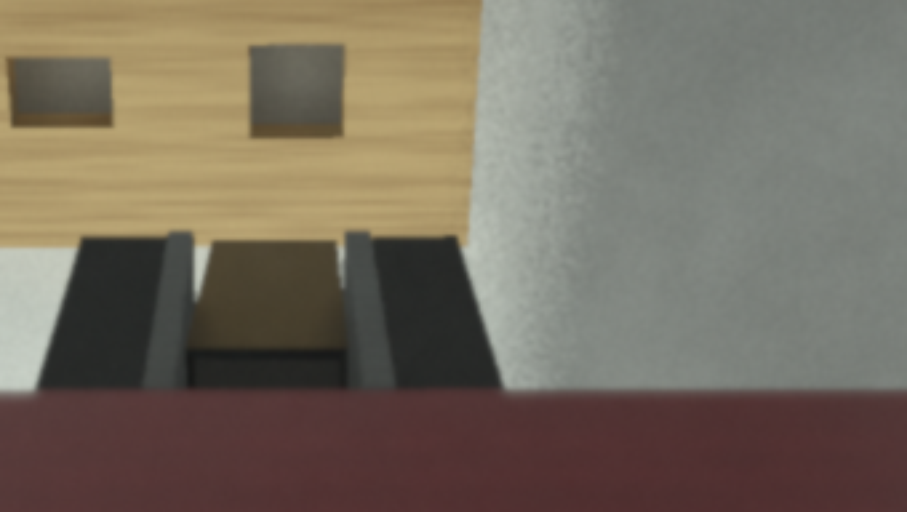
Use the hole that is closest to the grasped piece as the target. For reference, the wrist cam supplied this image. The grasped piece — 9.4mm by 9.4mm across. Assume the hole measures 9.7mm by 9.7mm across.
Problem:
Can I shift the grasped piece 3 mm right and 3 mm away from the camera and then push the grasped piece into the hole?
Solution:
Not yet. That move goes the wrong way. Swing the grasped piece's rear end 9 degrees away from the camera, pivoting on its tip. Shift the grasped piece 3 mm right and 3 mm towards the camera. Then push it straight in.
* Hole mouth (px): [296, 91]
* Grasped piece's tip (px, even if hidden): [274, 299]
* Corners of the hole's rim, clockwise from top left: [248, 44], [345, 44], [343, 137], [249, 138]
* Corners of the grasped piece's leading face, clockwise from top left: [219, 245], [329, 245], [328, 352], [220, 351]
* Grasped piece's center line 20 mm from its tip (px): [269, 378]
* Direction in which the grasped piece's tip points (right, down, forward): [0.03, -0.32, 0.95]
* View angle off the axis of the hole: 16 degrees
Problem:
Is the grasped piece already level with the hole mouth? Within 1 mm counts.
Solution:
No
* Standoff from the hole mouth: 45 mm
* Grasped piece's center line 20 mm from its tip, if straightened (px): [275, 421]
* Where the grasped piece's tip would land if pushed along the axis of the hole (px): [272, 124]
